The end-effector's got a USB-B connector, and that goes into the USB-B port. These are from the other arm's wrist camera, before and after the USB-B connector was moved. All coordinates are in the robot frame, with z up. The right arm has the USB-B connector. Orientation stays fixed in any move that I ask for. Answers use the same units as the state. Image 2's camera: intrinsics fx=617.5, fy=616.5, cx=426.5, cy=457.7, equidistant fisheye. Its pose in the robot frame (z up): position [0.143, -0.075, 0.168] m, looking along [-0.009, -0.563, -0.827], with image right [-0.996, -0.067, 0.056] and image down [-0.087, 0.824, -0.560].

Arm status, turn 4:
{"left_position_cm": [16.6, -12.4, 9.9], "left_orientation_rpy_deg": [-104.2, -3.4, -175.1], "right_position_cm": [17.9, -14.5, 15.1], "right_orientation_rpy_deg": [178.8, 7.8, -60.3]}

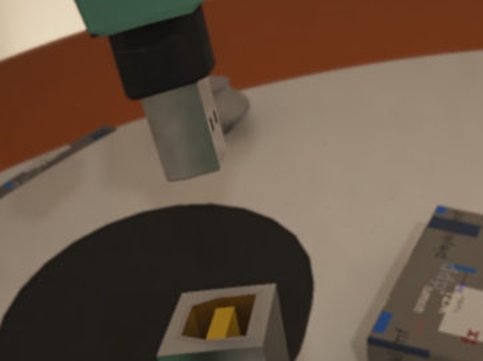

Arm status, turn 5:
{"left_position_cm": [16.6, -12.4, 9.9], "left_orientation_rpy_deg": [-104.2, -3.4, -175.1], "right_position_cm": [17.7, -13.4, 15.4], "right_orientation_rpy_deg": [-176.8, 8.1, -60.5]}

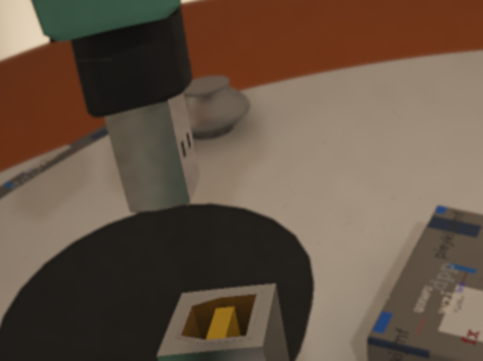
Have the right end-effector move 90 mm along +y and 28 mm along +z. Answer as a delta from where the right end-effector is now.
[0.0, 9.0, 2.8]
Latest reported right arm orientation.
[-176.8, 8.1, -60.5]
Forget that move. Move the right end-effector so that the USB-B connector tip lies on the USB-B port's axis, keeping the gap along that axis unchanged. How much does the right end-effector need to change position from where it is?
[-0.7, 0.7, 0.1]
